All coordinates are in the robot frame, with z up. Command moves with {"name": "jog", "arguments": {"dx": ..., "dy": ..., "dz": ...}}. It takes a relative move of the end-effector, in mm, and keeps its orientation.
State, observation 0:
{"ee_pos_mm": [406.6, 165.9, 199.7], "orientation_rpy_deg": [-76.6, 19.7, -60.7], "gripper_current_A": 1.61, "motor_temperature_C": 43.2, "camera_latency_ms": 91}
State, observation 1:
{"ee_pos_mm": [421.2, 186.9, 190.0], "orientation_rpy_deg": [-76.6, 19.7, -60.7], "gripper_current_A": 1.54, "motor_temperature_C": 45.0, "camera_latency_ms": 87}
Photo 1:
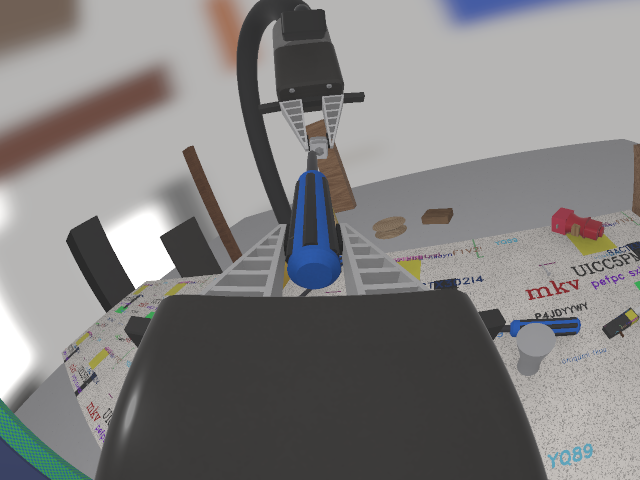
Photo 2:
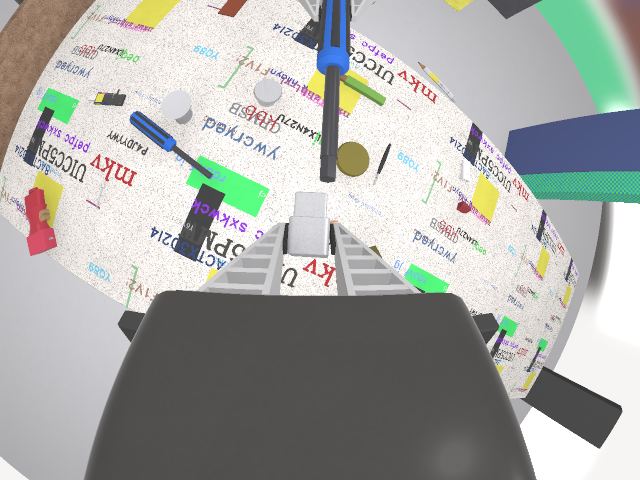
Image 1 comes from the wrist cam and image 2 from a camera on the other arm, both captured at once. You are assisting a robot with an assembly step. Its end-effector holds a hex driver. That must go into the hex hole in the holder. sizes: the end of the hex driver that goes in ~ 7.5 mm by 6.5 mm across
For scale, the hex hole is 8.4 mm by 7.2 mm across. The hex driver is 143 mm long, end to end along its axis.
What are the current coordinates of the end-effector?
[421.2, 186.9, 190.0]
